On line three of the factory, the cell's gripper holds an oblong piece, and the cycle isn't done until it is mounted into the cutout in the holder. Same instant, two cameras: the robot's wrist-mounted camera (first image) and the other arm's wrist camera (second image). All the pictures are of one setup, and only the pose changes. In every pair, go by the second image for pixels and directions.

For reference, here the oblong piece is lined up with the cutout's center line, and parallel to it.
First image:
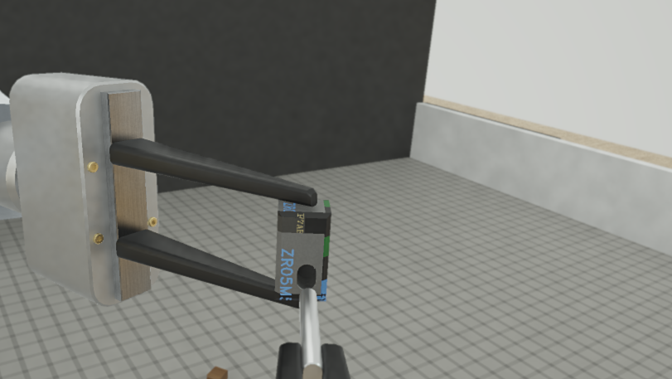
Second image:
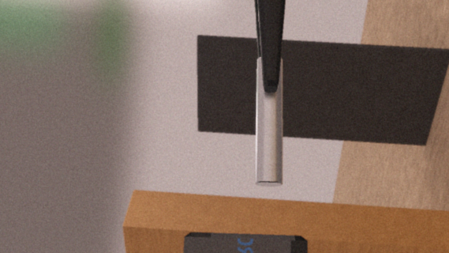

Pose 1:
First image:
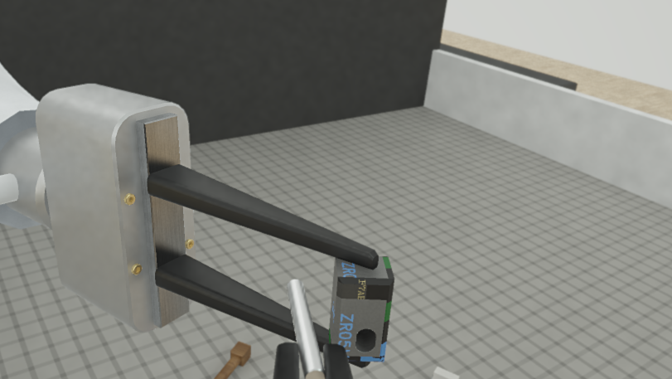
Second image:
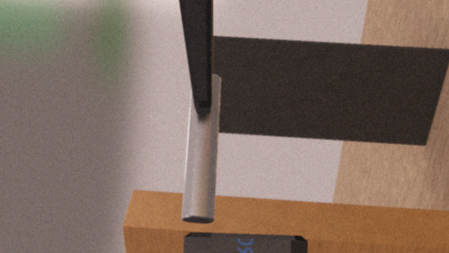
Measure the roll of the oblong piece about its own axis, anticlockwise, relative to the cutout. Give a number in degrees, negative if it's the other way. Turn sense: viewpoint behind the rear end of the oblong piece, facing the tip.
9
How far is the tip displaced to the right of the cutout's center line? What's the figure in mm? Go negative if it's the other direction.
-19.7
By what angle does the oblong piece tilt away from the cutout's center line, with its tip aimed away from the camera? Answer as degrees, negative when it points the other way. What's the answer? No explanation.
-7
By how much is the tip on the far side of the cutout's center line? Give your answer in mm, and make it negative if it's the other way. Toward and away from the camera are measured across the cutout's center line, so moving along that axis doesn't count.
-25.0
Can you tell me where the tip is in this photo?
(197, 220)
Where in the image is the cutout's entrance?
(268, 239)
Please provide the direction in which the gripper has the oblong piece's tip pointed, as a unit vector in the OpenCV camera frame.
[-0.03, 0.87, -0.49]

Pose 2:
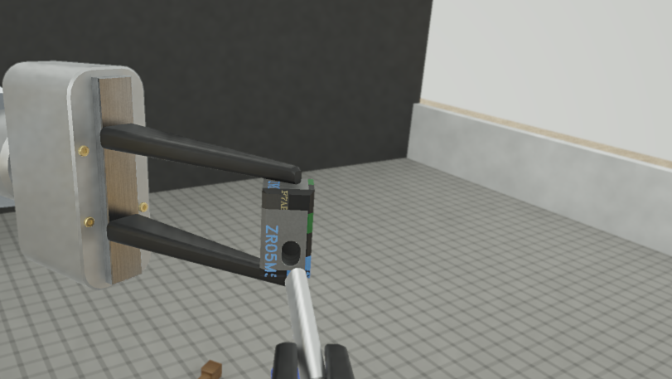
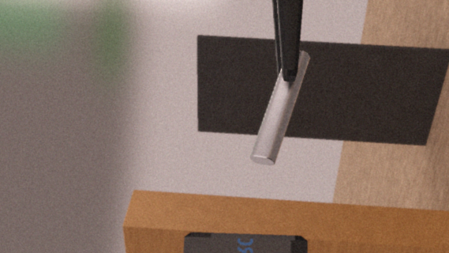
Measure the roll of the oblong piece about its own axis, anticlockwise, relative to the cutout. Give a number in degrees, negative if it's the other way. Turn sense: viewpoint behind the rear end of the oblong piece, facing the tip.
-23
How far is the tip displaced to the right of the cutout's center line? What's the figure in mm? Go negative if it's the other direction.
-2.2
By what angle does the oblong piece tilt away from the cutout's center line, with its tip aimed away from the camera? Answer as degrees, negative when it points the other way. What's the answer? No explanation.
-9
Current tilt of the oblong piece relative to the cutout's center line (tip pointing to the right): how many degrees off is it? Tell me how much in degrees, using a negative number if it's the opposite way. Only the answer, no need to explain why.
-17
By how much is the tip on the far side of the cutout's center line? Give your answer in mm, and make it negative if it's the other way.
1.2
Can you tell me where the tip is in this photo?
(262, 161)
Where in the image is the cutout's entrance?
(268, 239)
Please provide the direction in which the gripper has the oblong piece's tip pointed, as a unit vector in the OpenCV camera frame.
[-0.32, 0.82, -0.48]

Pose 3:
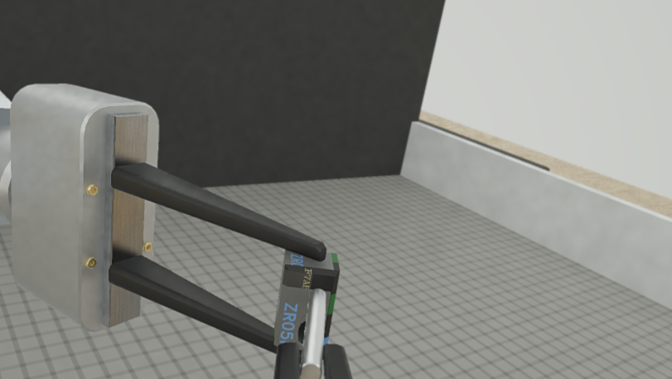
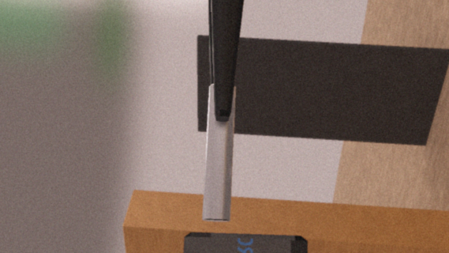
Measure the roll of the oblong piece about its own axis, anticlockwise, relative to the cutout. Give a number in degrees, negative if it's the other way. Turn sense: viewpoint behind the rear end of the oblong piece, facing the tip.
-2
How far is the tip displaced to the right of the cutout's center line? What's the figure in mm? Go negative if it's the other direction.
-15.8
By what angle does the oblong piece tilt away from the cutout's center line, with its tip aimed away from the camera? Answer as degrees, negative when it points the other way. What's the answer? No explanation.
5
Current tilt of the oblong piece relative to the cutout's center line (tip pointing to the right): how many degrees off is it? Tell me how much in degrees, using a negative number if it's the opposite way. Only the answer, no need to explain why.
-1
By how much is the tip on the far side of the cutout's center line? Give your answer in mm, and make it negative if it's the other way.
0.4
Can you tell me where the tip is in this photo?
(216, 220)
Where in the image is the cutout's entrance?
(268, 239)
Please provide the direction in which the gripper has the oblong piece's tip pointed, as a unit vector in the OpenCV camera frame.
[-0.04, 0.95, -0.30]

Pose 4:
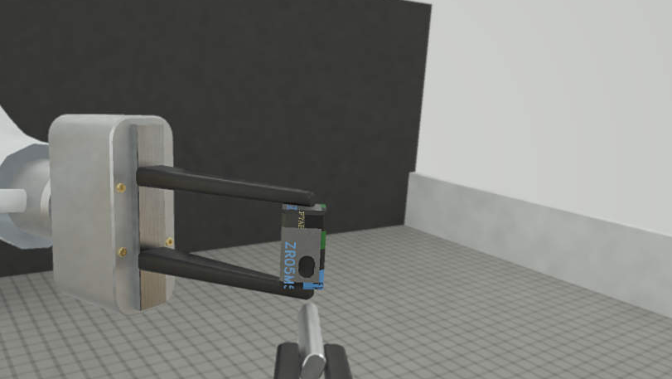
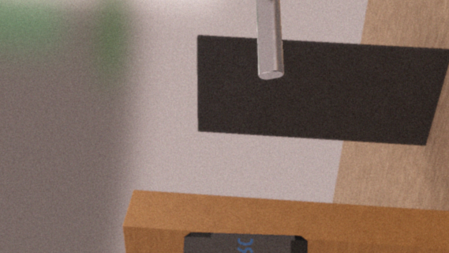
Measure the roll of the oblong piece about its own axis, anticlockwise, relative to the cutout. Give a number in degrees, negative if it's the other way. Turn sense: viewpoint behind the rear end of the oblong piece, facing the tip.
-23
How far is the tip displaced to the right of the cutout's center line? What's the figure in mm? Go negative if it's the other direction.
0.5
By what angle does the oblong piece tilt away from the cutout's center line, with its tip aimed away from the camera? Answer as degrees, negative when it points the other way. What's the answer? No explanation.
0
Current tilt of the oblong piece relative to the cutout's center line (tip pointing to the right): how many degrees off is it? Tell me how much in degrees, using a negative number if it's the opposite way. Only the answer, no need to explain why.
2
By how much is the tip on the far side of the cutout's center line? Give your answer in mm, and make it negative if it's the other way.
-1.5
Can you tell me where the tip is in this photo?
(271, 75)
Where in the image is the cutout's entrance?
(268, 239)
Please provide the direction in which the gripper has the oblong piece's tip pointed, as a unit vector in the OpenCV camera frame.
[0.01, 0.93, -0.38]

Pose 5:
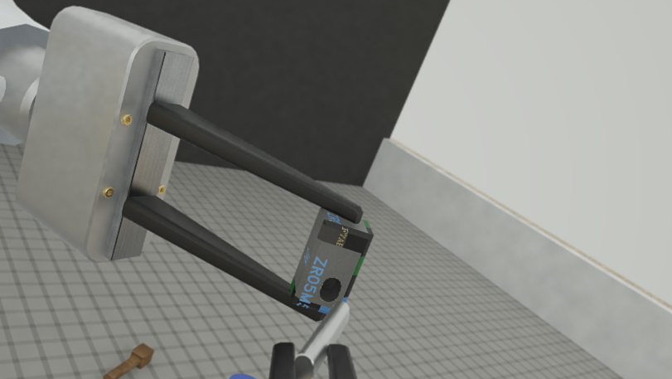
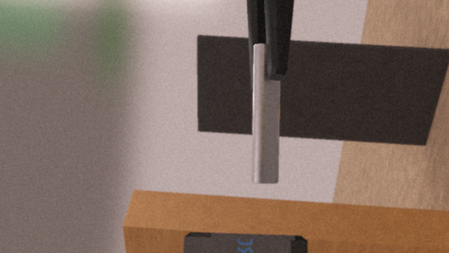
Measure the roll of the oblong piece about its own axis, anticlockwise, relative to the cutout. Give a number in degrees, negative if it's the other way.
17
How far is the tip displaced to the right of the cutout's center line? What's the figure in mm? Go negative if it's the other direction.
-1.1
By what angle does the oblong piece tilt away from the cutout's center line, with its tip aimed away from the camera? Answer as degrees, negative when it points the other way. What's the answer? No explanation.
21
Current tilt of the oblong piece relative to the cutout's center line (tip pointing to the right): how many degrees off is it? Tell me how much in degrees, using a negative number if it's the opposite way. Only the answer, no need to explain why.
0
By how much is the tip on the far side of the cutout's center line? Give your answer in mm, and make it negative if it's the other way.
1.5
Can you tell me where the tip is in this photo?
(265, 182)
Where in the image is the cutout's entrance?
(268, 239)
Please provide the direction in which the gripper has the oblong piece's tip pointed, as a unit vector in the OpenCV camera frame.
[-0.01, 1.00, -0.02]
